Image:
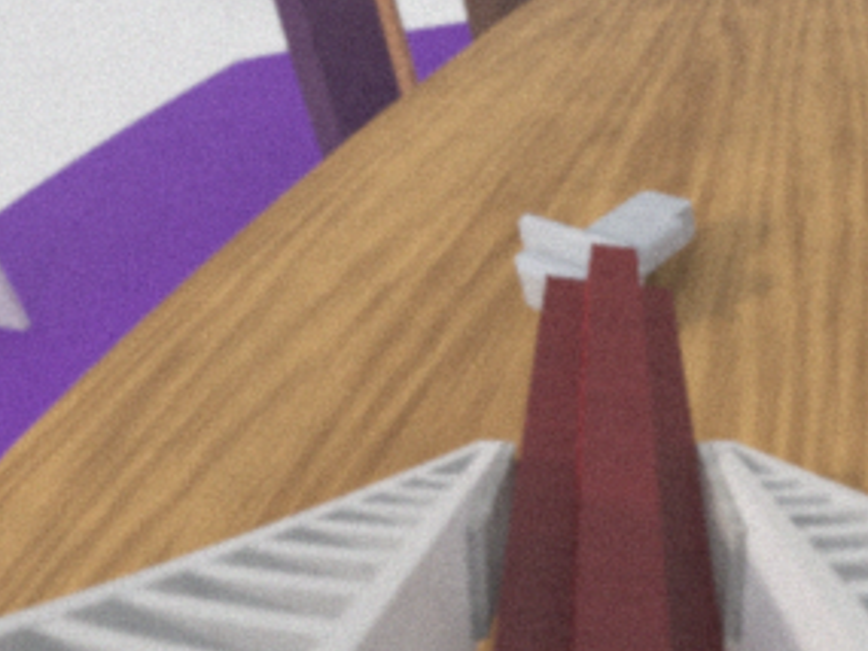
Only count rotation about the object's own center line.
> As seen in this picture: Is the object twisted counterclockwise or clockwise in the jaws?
clockwise

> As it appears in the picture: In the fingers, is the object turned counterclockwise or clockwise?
clockwise
